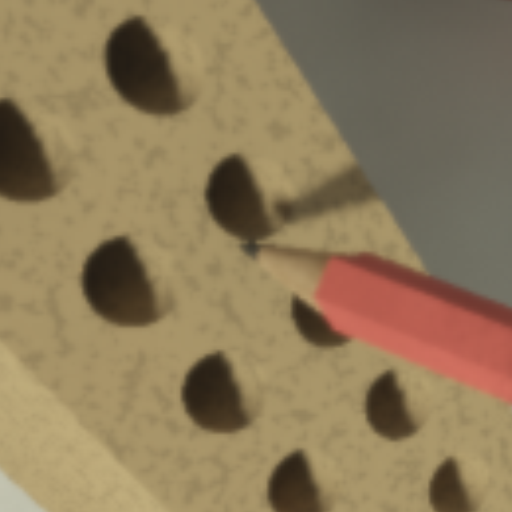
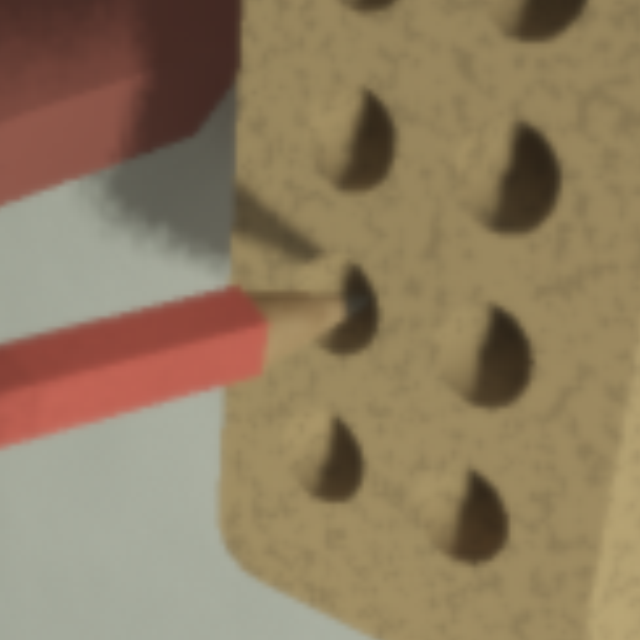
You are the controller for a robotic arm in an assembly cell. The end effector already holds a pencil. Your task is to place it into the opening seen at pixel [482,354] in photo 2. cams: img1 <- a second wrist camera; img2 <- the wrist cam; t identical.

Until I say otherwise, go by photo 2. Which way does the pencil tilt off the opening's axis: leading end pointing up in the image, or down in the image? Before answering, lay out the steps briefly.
Leading end at (364, 299)
30 mm back along its center line: (90, 372)
If it were straight, that would be at (90, 417)
The difference has a component of 40.5 px up in the image
At about 13.13 px/mm, that's 40.5 / 13.13 = 3.1 mm
Its tail end leans asin(3.1 / 30) = 6° that way, so its leading end points down in the image
Final answer: down
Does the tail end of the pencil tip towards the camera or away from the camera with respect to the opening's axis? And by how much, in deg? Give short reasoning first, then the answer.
Leading end at (364, 299)
30 mm back along its center line: (90, 372)
If it were straight, that would be at (90, 417)
The difference has a component of 15.5 px towards the camera
At about 8.35 px/mm, that's 15.5 / 8.35 = 1.9 mm
Its tail end leans asin(1.9 / 30) = 4° that way, so its leading end points away from the camera
Final answer: towards, 4°
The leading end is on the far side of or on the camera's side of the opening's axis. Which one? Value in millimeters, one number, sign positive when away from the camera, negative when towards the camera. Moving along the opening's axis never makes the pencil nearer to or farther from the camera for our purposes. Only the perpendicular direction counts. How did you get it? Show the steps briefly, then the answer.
Photo 2: leading end at (364, 299), opening at (482, 354)
Photo 1: leading end at (242, 246), opening at (132, 281)
Let g be the gap along the axis, d the offset away from photo 2's camera, and s the offset downward in photo 2
s ≈ -8.0 mm
In photo 2 it looks 6.0 mm out along the axis: 0.67 g + 0.74 d + 0.03 s = 6.0
In photo 1 it looks -7.2 mm across the axis (down is positive): -1.0 d + 0.07 s = -7.2
Solving: g = 2.0 mm, d = 6.6 mm
Final answer: 6.6
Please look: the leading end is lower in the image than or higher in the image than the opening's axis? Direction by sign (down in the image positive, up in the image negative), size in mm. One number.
-8.0
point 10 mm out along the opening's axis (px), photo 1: (194, 303)
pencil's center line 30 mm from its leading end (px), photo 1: (462, 335)
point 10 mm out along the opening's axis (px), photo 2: (395, 395)
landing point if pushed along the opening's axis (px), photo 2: (381, 292)
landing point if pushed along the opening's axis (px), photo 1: (230, 242)
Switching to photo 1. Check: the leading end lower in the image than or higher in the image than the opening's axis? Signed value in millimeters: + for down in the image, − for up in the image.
-6.9
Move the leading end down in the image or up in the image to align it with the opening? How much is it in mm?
down, 6.9 mm
